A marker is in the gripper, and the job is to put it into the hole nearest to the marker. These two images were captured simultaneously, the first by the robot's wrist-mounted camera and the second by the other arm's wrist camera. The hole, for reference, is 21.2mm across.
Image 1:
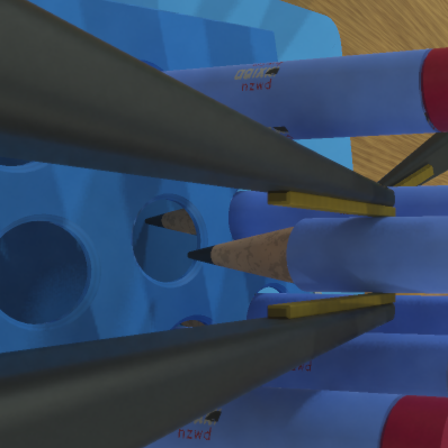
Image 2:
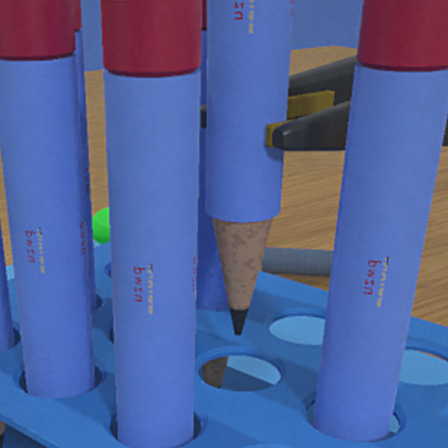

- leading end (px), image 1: [190, 255]
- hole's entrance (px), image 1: [172, 240]
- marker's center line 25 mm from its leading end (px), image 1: [279, 255]
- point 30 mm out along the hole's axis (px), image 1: [275, 240]
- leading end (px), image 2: [238, 334]
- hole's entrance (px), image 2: [239, 367]
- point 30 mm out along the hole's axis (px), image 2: [245, 256]
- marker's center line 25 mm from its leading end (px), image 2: [241, 241]
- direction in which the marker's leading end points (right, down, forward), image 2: [0.03, 0.85, 0.52]
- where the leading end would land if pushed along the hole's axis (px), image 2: [236, 359]
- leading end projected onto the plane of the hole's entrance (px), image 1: [165, 255]

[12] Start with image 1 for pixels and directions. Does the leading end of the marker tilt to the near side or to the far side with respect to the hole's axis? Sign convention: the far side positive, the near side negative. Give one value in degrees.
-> -1.2

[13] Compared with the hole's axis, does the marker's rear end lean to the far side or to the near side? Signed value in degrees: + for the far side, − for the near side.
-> +1.2

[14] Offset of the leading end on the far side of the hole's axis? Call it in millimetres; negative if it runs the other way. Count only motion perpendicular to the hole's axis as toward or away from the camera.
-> -2.3

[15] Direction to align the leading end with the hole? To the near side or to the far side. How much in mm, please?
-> far side, 2.3 mm
